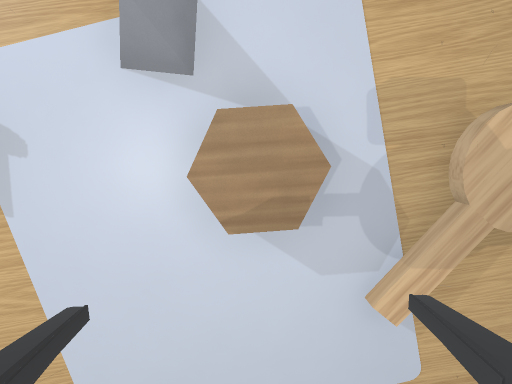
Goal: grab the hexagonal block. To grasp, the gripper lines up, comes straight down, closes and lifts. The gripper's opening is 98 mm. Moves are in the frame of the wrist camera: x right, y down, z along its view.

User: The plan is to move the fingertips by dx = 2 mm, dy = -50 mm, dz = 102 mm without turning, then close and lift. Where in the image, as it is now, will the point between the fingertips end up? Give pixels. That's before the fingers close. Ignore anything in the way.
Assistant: (257, 169)

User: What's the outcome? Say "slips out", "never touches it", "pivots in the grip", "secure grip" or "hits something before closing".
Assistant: secure grip
